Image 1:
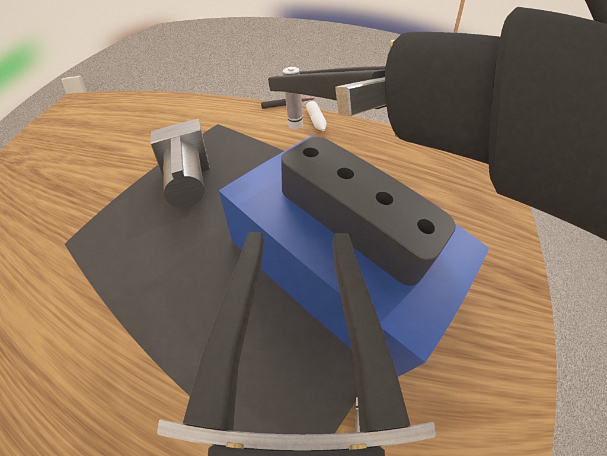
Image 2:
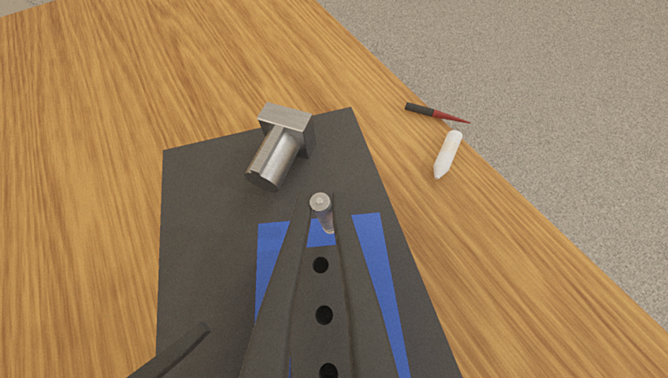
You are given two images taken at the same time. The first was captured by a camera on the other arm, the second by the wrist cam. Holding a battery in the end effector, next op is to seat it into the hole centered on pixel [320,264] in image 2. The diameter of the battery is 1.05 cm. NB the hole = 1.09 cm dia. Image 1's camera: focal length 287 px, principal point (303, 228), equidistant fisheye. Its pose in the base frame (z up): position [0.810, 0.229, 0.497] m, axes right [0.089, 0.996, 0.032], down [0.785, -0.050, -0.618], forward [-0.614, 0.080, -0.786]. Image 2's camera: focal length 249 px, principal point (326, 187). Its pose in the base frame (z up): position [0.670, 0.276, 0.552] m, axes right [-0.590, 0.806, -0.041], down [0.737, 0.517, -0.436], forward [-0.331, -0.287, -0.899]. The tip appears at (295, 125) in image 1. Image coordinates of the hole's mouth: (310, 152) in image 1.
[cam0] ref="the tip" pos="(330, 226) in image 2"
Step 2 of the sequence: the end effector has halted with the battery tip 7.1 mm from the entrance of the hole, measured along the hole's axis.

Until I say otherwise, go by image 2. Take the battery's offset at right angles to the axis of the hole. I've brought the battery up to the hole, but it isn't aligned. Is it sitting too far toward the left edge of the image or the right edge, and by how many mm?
The right edge, 7.1 mm
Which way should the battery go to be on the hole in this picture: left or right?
left
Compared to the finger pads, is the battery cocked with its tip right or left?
Right
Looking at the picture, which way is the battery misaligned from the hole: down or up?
Up
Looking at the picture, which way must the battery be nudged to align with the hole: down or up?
Down
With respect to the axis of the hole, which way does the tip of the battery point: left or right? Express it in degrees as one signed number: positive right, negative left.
6.2
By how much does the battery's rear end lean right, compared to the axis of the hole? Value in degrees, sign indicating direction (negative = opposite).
-6.2
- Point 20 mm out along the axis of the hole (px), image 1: (312, 127)
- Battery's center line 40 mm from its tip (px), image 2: (320, 204)
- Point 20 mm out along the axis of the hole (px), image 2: (318, 259)
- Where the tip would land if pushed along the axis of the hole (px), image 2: (331, 229)
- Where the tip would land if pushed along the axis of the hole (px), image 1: (295, 133)
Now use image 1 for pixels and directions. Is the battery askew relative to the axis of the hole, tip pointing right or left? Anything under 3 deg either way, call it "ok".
Right
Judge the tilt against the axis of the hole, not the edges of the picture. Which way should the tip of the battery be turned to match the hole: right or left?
Left
